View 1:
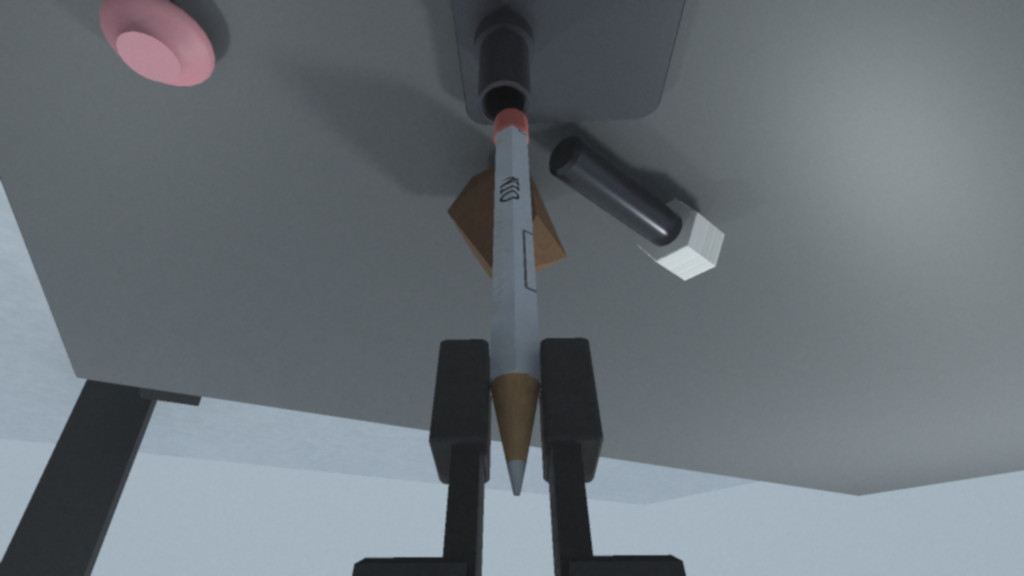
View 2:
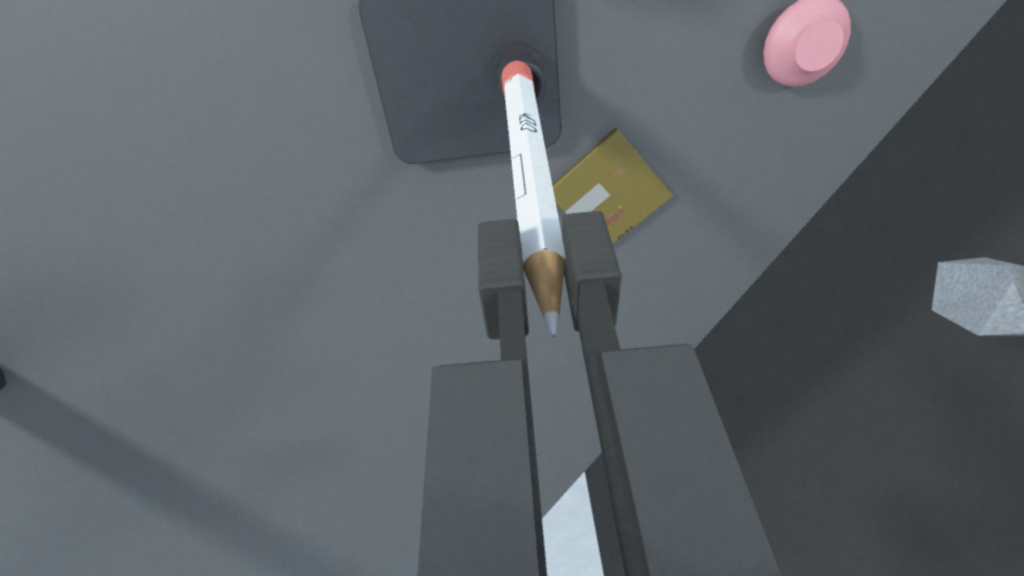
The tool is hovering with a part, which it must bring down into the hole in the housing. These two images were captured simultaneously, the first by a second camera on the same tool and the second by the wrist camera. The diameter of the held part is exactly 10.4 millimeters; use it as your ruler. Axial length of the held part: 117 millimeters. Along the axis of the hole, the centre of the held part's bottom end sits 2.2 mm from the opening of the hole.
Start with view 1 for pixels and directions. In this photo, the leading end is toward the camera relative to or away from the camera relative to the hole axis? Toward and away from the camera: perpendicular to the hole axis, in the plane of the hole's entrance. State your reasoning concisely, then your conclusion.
Leading end at [511, 122], hole at [504, 105]
Gap along the axis ≈ 2.2 mm
Pushed straight in, it lands at [510, 118]
Its miss has a component of 12.8 px away from the camera
Scale that way ≈ 2.66 px/mm
Offset = 12.8 / 2.66 = 4.8 mm
Answer: Away

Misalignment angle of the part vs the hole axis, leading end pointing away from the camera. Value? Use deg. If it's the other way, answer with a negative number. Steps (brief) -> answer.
Leading end at [511, 122]
50 mm back along its center line: [512, 220]
If it were straight, that would be at [513, 250]
The difference has a component of 26.2 px toward the camera
At about 2.46 px/mm, that's 26.2 / 2.46 = 10.7 mm
Its rear end leans asin(10.7 / 50) = 12° that way, so its leading end points away from the camera
Answer: 12

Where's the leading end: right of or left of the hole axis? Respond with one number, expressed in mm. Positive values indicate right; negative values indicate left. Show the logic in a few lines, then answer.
Leading end at [511, 122], hole at [504, 105]
Gap along the axis ≈ 2.2 mm
Pushed straight in, it lands at [510, 118]
Its miss has a component of 6.3 px right
Scale that way ≈ 3.19 px/mm
Offset = 6.3 / 3.19 = 2.0 mm
Answer: 2.0

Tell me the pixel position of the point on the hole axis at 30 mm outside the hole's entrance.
[504, 175]

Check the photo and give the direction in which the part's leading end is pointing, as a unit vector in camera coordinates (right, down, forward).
[0.00, -0.71, 0.70]

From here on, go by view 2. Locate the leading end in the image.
[516, 75]

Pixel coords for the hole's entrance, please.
[522, 87]

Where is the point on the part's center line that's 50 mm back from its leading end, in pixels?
[527, 149]

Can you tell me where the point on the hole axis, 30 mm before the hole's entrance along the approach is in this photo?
[528, 108]

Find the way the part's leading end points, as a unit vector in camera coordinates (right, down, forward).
[-0.05, -0.72, 0.70]

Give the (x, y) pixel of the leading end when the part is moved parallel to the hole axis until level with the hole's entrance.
[516, 73]

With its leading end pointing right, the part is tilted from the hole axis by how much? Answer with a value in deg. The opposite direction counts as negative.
-1
